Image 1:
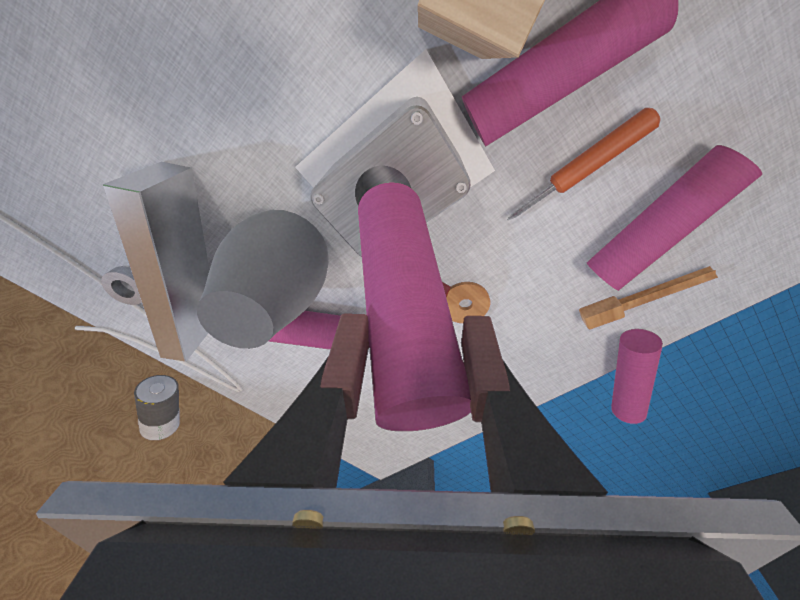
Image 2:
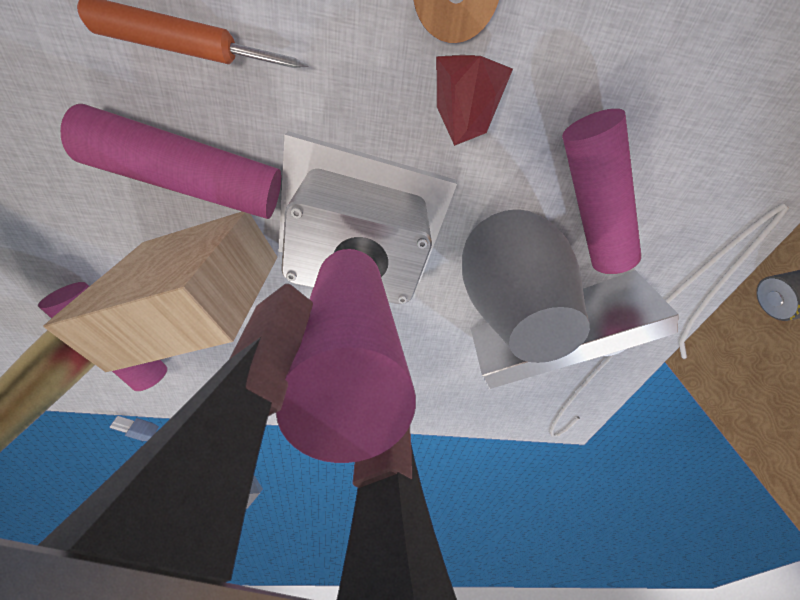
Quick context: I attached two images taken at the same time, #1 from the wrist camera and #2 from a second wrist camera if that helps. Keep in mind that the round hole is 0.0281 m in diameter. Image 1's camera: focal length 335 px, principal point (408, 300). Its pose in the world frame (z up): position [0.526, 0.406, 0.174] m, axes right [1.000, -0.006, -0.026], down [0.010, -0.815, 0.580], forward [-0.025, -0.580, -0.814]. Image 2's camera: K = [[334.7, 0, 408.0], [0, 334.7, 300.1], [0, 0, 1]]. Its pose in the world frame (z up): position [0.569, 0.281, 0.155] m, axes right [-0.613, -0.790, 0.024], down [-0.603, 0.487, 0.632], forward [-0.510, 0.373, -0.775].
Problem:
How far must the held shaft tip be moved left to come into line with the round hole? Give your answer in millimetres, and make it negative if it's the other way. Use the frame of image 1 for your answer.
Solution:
4.4

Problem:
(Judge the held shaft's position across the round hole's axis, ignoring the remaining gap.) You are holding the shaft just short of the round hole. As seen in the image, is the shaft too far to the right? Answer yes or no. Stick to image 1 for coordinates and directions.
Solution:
Yes

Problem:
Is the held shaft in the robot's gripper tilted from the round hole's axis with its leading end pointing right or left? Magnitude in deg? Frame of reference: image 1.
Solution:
left, 13.8°

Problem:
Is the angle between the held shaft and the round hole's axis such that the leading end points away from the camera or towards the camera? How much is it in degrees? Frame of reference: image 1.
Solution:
towards, 14.8°

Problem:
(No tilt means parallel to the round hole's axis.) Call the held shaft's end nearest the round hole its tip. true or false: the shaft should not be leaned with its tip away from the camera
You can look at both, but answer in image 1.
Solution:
false

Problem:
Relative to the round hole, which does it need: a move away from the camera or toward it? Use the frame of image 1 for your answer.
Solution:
away
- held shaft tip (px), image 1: (390, 210)
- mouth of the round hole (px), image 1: (383, 195)
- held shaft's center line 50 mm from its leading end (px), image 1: (405, 301)
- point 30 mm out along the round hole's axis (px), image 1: (377, 219)
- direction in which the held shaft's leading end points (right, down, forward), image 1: [-0.14, -0.79, 0.59]
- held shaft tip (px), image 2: (349, 279)
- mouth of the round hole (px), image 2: (360, 261)
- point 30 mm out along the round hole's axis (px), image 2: (354, 299)
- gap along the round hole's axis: 20.5 mm
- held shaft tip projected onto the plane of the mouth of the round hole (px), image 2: (354, 255)
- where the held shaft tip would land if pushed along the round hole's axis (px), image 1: (393, 195)

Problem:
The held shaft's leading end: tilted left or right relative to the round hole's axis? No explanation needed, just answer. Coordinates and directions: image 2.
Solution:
left

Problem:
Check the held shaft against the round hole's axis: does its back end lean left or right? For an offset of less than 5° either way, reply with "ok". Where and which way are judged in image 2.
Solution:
ok
